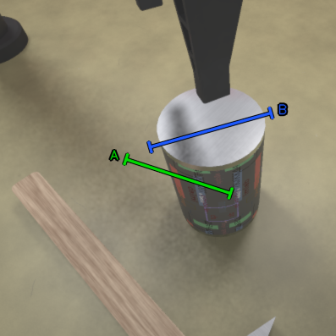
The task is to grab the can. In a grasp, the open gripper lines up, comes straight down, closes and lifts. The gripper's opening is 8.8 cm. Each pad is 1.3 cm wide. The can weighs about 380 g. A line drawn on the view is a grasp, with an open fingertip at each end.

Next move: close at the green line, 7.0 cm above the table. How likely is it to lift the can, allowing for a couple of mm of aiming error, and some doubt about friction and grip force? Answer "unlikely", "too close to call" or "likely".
unlikely
